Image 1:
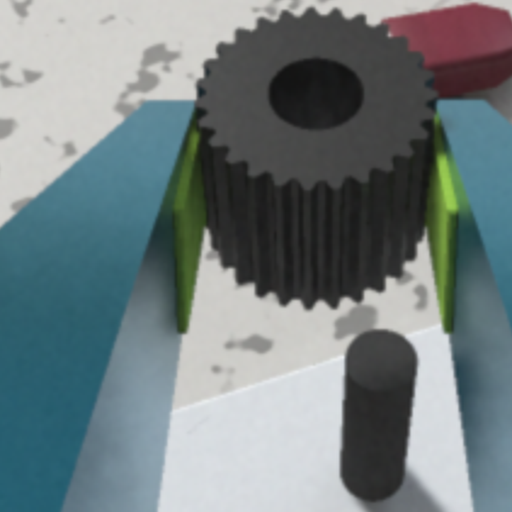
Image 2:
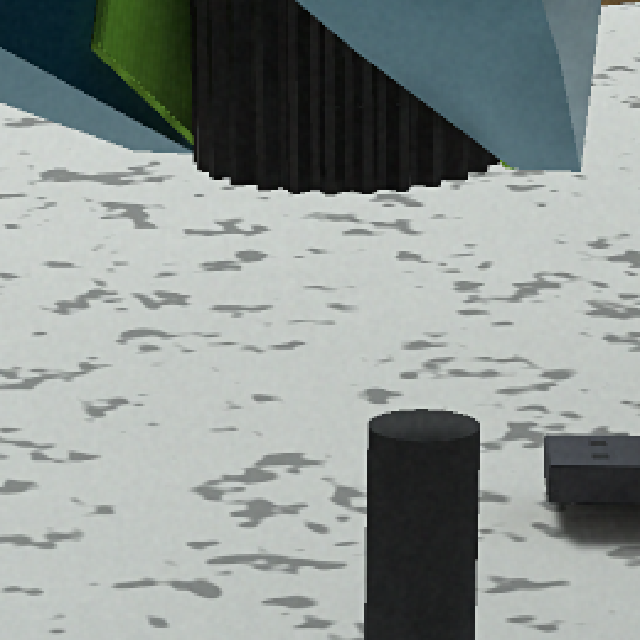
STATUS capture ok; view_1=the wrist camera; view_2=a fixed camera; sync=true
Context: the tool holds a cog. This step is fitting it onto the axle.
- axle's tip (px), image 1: [381, 359]
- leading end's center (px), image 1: [315, 218]
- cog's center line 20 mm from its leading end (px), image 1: [316, 111]
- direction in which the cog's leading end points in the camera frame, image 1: [0.00, 0.63, 0.77]
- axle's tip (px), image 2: [424, 424]
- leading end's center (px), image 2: [347, 156]
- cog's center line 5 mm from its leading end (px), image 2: [347, 100]
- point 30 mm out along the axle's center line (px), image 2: [431, 85]
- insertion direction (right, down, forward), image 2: [0.03, 0.94, 0.33]
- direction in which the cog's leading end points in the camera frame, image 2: [0.05, 0.94, 0.35]
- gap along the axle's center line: 22.1 mm
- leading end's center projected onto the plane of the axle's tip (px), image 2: [344, 397]
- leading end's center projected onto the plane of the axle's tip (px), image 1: [314, 319]
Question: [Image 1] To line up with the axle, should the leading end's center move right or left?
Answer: right
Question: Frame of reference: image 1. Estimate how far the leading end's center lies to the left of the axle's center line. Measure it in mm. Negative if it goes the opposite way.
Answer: 9.3
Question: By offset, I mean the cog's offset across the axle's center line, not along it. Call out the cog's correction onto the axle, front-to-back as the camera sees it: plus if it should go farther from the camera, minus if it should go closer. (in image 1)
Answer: -5.8 mm
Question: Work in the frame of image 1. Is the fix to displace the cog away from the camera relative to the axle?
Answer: No
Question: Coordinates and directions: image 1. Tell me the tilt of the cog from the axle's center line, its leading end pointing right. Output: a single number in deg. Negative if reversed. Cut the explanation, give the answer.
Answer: 1
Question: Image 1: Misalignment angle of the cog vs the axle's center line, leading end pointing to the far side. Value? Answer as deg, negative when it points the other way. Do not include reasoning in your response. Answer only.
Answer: 2
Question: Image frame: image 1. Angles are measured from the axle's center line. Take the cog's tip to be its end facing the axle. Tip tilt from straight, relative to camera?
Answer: 2° away from the camera.
